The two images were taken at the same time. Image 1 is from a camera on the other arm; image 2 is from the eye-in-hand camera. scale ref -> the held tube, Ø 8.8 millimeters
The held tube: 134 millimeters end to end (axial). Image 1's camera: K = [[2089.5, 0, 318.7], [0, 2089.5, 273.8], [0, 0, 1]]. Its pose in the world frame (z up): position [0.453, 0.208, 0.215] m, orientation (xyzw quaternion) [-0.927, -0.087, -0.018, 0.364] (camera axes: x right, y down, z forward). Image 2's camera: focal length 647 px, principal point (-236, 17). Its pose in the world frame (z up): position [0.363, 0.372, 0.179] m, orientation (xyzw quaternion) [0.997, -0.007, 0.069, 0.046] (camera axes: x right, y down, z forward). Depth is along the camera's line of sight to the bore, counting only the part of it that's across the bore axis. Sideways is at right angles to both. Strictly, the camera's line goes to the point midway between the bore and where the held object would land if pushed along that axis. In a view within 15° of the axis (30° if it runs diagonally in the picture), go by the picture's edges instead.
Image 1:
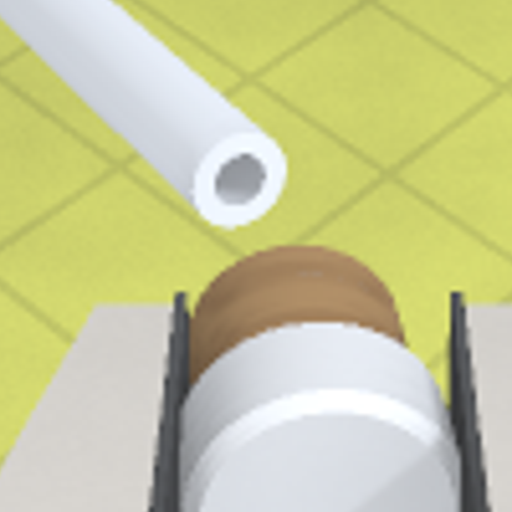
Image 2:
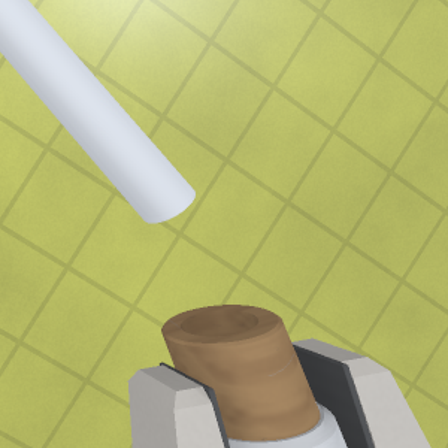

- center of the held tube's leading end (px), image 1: (240, 180)
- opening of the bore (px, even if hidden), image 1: (293, 335)
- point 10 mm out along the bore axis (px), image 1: (281, 272)
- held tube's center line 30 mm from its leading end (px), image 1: (98, 49)
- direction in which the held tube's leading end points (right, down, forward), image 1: [0.48, 0.45, -0.75]
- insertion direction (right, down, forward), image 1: [0.11, 0.49, -0.86]
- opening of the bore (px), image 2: (218, 323)
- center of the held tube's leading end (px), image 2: (168, 205)
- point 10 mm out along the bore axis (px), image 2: (193, 258)
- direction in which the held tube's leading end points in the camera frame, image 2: [0.61, 0.78, -0.15]
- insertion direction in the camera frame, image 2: [0.27, 0.94, -0.20]
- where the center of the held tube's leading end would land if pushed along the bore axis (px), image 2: (218, 334)
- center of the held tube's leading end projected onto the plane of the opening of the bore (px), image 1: (258, 296)

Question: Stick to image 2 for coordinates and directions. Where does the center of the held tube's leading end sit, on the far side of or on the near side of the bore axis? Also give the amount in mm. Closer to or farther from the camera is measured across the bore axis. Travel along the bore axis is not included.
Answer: near side, 4.5 mm

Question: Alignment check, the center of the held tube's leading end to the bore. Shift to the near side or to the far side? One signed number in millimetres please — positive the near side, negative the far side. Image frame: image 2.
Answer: -4.5

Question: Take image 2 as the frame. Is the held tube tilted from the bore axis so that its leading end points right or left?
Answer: right

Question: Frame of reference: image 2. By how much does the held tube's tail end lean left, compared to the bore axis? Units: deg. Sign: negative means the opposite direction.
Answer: 19

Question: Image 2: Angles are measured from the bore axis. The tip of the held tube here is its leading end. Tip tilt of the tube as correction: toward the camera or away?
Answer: As correction, the tip should be tilted 12° toward the camera.

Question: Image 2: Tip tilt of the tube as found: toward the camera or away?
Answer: As found, the tip is tilted 12° away from the camera.

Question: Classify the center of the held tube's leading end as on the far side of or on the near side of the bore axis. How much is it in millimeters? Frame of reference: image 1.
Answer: near side, 4.0 mm

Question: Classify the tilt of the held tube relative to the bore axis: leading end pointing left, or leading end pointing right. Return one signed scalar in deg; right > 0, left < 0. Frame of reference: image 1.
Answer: 22

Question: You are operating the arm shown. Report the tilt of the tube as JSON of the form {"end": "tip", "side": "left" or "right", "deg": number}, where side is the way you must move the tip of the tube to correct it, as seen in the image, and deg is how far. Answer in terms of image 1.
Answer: {"end": "tip", "side": "left", "deg": 22}

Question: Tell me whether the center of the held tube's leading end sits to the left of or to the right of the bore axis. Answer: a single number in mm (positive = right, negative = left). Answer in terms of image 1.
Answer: -2.1
